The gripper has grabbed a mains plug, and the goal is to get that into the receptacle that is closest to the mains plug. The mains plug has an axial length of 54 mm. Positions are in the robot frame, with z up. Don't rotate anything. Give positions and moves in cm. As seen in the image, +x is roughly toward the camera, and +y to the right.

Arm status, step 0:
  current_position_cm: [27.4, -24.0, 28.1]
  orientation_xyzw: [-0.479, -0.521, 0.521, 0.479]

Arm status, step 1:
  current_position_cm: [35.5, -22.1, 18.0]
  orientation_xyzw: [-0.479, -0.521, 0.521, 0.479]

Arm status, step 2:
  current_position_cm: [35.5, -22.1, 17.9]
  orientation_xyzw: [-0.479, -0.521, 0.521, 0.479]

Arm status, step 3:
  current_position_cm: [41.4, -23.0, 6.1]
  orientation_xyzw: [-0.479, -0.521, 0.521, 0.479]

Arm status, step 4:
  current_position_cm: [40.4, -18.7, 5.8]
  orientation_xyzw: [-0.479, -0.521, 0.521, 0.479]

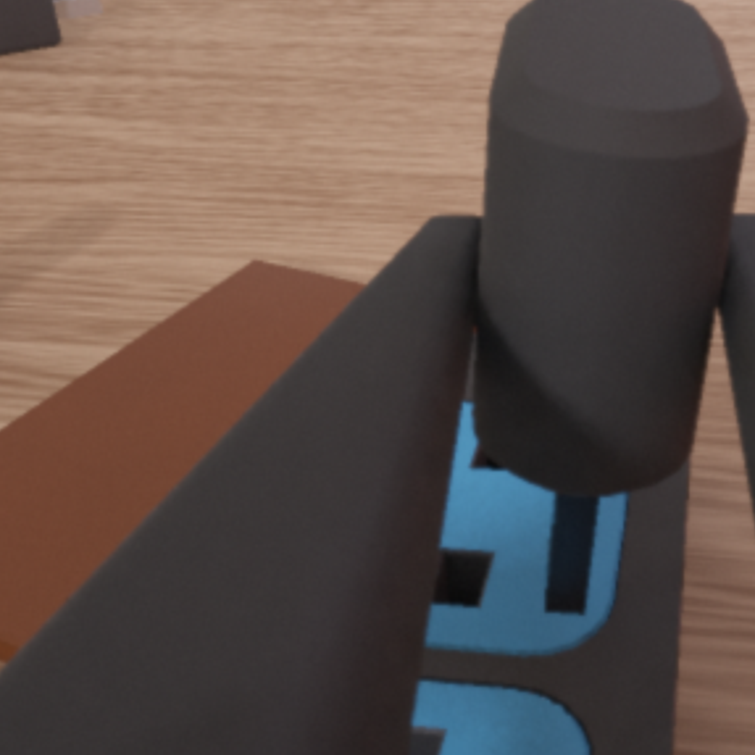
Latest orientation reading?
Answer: [-0.479, -0.521, 0.521, 0.479]
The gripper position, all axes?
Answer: [40.4, -18.7, 5.8]
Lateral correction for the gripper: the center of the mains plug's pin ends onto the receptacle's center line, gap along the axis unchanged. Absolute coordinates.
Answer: [39.9, -19.7, 5.8]
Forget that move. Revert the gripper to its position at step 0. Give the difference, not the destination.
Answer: [-13.0, -5.3, 22.3]
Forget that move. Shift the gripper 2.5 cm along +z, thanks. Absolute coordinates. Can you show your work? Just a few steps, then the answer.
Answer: Now at [40.4, -18.7, 5.8]
Move by [0.0, 0.0, 2.5]
x: 40.4 + 0.0 = 40.4
y: -18.7 + 0.0 = -18.7
z: 5.8 + 2.5 = 8.3
Answer: [40.4, -18.7, 8.3]
